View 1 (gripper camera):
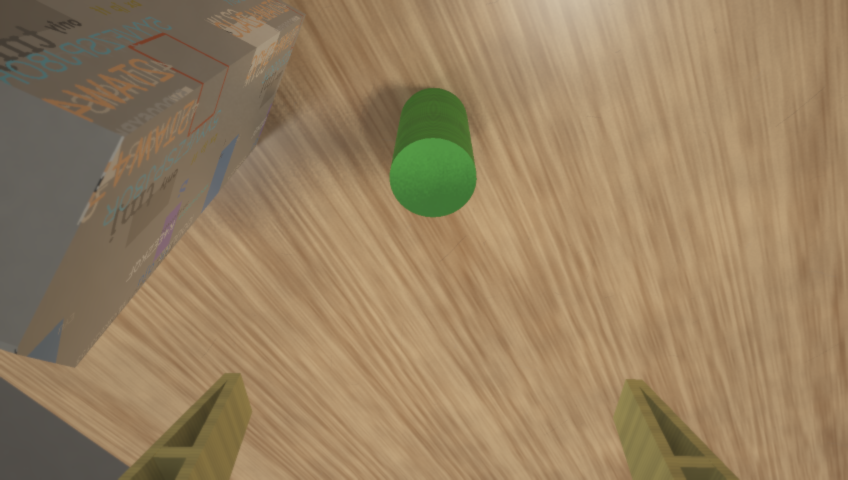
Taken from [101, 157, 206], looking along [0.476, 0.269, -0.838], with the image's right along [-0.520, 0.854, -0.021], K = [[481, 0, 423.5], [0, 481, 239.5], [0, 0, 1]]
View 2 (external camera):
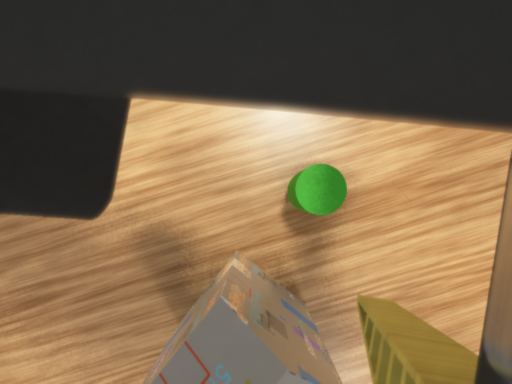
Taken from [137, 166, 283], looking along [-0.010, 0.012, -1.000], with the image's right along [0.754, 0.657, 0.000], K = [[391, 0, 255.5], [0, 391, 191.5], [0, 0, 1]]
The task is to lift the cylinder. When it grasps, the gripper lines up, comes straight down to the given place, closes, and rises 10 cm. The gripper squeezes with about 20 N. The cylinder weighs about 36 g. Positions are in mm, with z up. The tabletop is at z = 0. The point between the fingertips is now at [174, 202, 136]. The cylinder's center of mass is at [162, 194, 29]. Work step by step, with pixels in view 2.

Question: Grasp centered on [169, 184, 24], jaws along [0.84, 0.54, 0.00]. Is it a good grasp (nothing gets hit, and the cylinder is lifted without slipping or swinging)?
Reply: Open fingertips: [249, 199] and [370, 217]
Their height above the table: 24 mm
Way in: clear.
The fingers overlap it by 34 mm from their tips.
Width at the pads: 28 mm
Once gripped, the pads press on it about 15° from head-on.
Weight: about 36 g
Center of mass: [313, 190], 11 mm horizontally from the middle of where it's gripped
The pads can hold that.
Answer: Yes
